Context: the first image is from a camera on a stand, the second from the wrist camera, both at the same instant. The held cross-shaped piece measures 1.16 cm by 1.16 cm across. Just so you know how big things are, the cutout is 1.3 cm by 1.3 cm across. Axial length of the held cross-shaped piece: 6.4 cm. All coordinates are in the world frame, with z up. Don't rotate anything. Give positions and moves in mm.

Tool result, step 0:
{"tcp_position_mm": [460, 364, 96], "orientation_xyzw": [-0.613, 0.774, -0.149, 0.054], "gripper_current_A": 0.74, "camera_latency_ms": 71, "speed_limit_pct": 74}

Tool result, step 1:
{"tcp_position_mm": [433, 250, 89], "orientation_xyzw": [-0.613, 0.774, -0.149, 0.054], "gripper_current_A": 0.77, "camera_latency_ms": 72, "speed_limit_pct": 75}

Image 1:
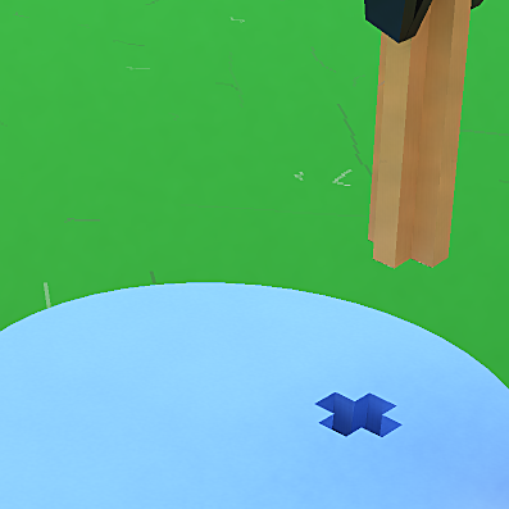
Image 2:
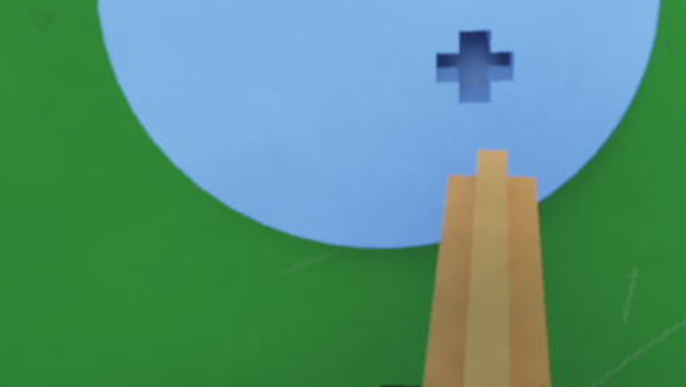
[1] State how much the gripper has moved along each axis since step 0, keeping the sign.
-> [-27, -114, -7]
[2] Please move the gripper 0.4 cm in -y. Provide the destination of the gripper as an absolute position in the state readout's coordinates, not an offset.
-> [433, 246, 89]
